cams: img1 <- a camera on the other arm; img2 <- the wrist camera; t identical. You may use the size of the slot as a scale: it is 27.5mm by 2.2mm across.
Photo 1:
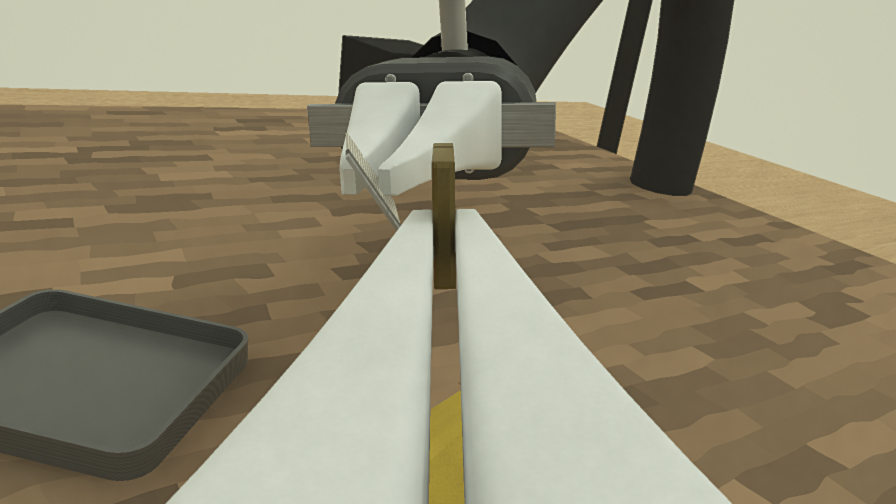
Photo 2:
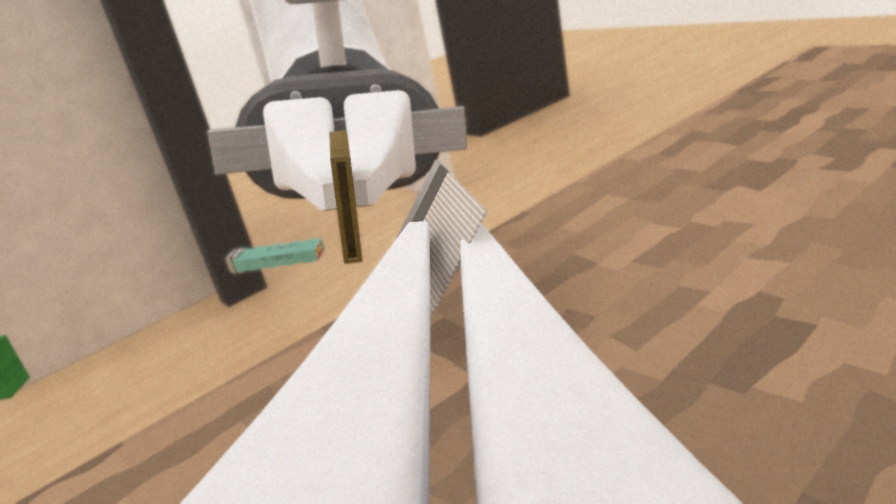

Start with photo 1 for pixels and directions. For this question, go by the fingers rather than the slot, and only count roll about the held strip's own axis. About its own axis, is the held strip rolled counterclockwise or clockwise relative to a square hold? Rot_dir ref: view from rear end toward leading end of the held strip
clockwise
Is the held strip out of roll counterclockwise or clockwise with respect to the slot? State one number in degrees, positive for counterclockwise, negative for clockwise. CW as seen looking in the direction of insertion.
-30.8
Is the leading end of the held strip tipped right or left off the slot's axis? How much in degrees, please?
8.1° right
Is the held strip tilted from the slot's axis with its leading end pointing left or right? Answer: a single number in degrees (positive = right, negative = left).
8.1
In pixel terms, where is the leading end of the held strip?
[375, 198]
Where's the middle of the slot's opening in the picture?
[444, 201]
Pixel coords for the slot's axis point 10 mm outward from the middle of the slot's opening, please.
[444, 191]
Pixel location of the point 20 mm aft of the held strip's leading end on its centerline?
[372, 180]
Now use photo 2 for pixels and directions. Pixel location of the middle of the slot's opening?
[347, 212]
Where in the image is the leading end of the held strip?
[414, 204]
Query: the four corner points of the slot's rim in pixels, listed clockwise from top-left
[336, 163], [345, 162], [356, 257], [348, 258]
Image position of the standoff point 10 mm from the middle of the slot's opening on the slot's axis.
[348, 228]
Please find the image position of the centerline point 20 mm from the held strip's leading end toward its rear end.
[437, 234]
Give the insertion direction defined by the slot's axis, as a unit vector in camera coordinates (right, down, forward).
[-0.17, -0.44, 0.88]
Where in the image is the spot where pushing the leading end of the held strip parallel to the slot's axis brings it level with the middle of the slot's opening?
[414, 202]
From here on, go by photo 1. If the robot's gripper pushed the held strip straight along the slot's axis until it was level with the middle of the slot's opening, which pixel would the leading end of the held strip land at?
[375, 199]
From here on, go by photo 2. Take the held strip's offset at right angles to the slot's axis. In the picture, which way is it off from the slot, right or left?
right
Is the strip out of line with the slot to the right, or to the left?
right
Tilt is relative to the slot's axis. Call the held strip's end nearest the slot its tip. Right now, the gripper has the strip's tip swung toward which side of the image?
Left
